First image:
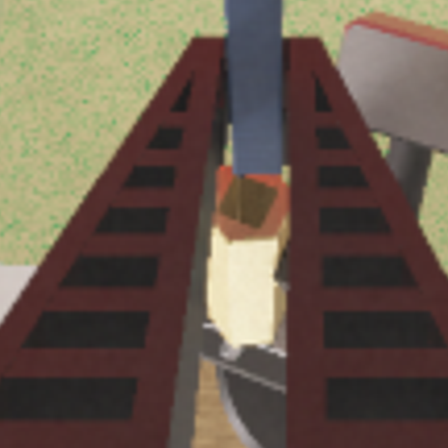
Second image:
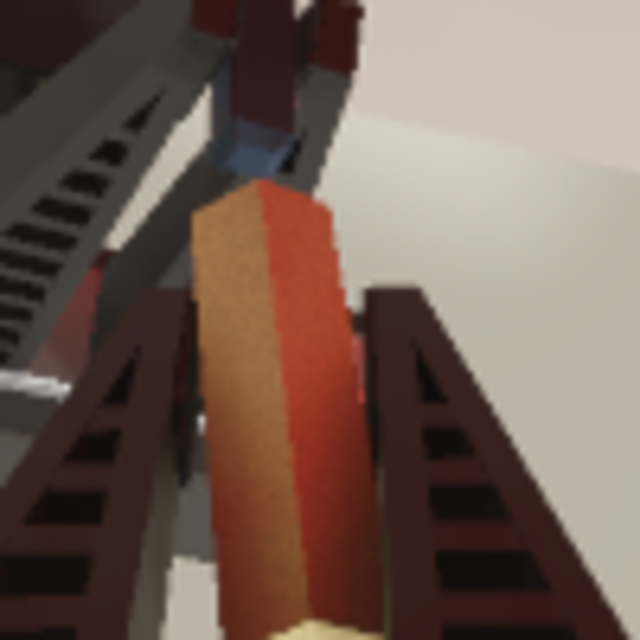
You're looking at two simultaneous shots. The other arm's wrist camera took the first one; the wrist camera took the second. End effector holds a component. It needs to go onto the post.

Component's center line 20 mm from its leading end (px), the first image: [248, 255]

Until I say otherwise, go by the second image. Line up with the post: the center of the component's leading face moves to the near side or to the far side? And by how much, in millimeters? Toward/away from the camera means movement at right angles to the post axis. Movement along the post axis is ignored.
0.6 mm to the near side
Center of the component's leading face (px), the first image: [248, 201]
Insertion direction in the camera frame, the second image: [0.00, -0.82, 0.57]
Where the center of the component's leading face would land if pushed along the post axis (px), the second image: [264, 165]
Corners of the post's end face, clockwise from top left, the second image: [234, 134], [288, 151], [265, 186], [212, 170]

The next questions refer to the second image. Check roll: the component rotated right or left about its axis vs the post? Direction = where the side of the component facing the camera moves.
Left

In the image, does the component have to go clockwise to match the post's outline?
Yes.

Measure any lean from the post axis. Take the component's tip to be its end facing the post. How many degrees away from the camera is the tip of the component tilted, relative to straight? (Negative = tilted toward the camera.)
10°
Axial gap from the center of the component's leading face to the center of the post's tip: 8.4 mm

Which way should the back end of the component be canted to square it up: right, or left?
It should be canted left.

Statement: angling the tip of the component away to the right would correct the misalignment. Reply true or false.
true
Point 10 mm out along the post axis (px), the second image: [247, 248]
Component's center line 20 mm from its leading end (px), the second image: [281, 404]
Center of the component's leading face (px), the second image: [262, 238]
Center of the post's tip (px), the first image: [257, 162]
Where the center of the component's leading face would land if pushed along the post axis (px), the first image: [246, 163]
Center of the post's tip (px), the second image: [250, 161]

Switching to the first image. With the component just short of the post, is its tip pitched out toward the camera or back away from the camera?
Out toward the camera

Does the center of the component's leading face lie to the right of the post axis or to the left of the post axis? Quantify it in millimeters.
1.4 mm left
